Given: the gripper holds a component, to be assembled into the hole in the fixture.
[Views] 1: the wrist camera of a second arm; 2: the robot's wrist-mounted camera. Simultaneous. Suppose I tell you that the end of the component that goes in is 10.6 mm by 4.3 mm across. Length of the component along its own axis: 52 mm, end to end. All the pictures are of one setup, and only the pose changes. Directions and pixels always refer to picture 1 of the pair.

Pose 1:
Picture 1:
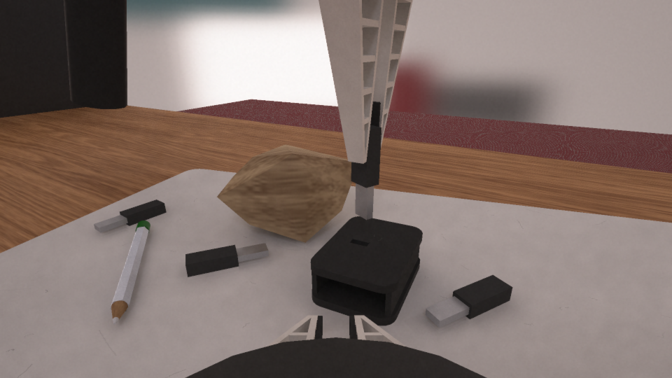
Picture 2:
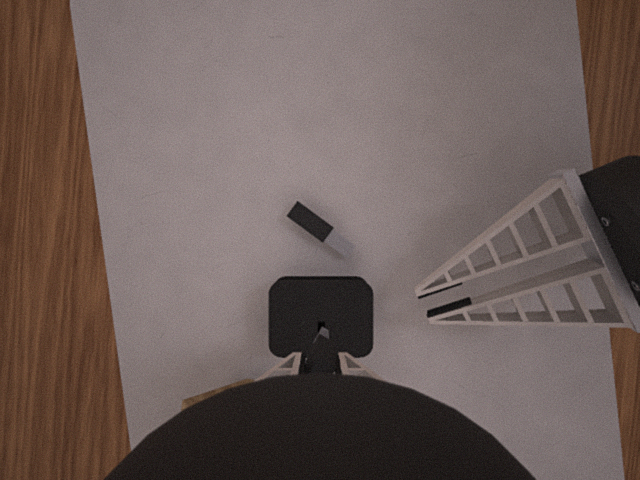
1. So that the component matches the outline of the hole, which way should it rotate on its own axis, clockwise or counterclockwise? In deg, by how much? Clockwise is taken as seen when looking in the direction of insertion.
29.0° counterclockwise
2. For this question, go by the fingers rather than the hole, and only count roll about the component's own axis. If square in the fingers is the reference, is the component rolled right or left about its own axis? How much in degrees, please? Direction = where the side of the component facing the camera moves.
29.0° left
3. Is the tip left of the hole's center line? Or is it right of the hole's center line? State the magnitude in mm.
2.0 mm right
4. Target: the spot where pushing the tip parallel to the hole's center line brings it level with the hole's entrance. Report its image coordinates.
(363, 243)

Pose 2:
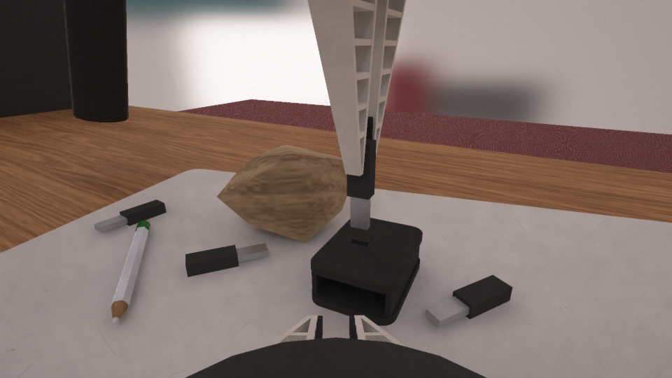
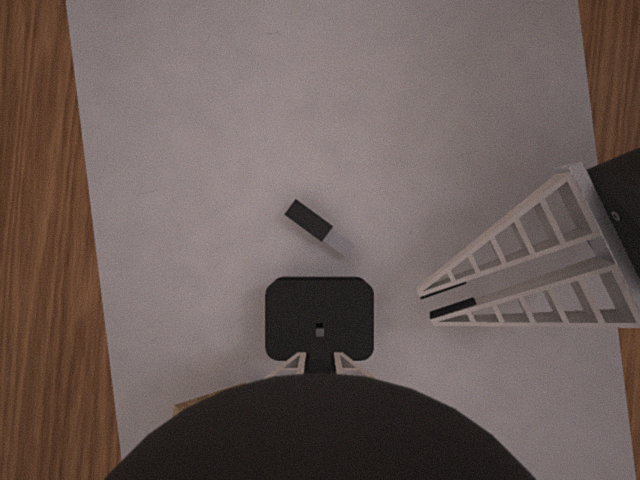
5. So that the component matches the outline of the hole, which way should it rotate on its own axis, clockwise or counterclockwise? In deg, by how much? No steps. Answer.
0.0°
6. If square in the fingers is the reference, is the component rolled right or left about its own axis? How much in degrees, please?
0.0°
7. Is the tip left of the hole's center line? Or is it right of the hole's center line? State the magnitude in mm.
0.0 mm
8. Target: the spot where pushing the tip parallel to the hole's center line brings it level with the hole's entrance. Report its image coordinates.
(359, 242)
